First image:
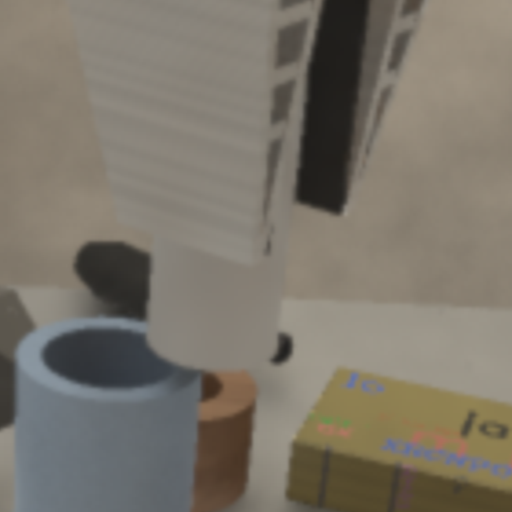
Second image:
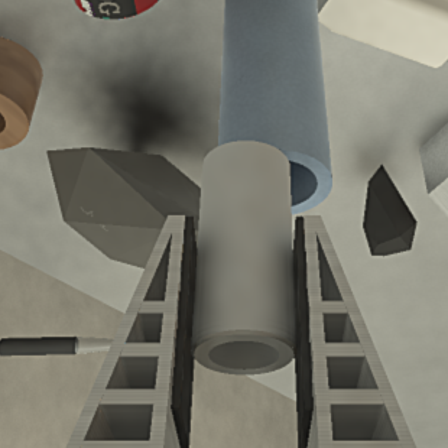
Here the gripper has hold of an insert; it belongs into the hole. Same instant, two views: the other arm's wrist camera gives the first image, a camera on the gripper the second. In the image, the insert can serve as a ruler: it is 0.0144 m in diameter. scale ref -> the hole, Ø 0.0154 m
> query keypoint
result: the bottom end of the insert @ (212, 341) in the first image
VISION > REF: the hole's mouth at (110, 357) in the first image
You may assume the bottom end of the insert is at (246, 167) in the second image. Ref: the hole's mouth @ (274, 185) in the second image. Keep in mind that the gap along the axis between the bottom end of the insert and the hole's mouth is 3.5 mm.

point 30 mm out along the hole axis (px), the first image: (124, 93)
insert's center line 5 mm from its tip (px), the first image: (215, 300)
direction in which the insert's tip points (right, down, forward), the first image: [-0.09, 0.84, 0.54]
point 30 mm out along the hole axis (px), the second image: (277, 352)
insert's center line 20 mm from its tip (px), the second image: (244, 279)
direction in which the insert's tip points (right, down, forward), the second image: [0.00, -0.72, 0.70]
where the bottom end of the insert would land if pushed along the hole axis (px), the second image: (246, 150)
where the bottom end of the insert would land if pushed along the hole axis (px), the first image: (209, 369)

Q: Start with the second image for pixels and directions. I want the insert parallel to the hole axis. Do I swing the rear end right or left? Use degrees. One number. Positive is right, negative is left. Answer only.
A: 0

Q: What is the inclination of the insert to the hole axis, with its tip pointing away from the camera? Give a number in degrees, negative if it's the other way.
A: 0

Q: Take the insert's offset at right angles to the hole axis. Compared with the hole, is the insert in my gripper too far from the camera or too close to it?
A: It's too close to the camera.

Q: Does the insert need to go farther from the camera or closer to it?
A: Farther from the camera, by 10.1 mm.

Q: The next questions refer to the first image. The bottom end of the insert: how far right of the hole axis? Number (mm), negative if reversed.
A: 11.1
